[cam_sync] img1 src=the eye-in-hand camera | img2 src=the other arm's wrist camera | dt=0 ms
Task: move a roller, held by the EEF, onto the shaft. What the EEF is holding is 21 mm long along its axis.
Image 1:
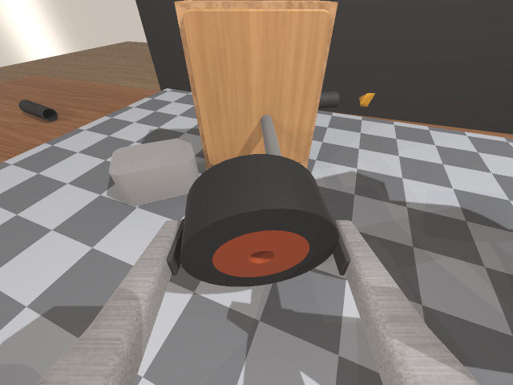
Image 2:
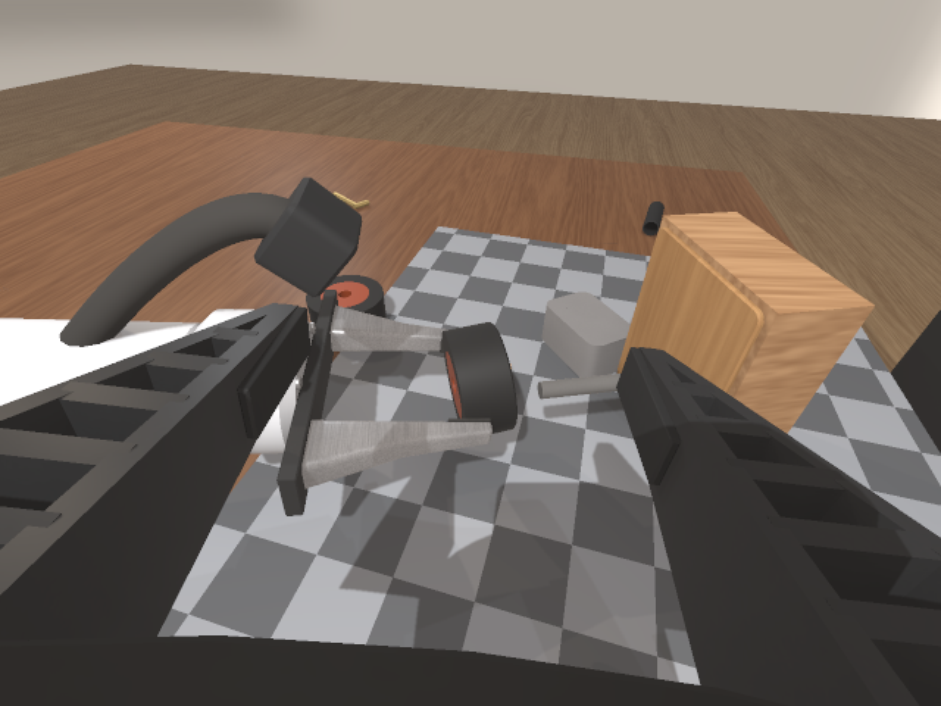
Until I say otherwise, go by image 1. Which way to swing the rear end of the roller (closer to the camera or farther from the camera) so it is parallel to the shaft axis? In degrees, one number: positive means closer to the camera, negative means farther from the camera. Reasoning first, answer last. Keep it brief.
If it were straight, the roller would be seen about 45° from end-on
It's seen about 51° from end-on
Its rear end leans 51 - 45 = 6° farther from the camera, so its leading end points closer to the camera
Final answer: +6

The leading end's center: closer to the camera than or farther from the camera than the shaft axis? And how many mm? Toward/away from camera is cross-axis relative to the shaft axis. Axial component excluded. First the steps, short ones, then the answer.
Image 1: leading end at (253, 204), shaft at (278, 179)
Image 2: leading end at (501, 375), shaft at (540, 390)
Let g be the gap along the axis, d the offset away from image 1's camera, and s the offset to the right in image 1
s ≈ -11.2 mm
In image 1 it looks 7.0 mm out along the axis: 0.64 g + 0.76 d + 0.07 s = 7.0
In image 2 it looks 16.1 mm out along the axis: 0.96 g + 0.17 d - 0.22 s = 16.1
Solving: g = 14.6 mm, d = -2.0 mm
Final answer: closer, 2.0 mm

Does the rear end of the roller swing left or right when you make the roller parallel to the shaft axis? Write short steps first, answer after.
Leading end at (253, 204)
20 mm back along its center line: (261, 253)
If it were straight, that would be at (256, 250)
The difference has a component of 3.6 px right
At about 3.2 px/mm, that's 3.6 / 3.2 = 1.1 mm
Its rear end leans asin(1.1 / 20) = 3° that way, so its leading end points left
Final answer: left
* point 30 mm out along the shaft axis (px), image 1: (290, 237)
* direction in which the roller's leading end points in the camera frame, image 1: [-0.13, -0.73, 0.67]
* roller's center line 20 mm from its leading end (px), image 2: (457, 384)
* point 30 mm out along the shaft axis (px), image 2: (471, 397)
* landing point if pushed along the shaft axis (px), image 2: (533, 371)
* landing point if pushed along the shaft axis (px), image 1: (252, 180)

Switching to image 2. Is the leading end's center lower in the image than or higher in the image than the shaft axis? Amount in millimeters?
higher, 8.3 mm
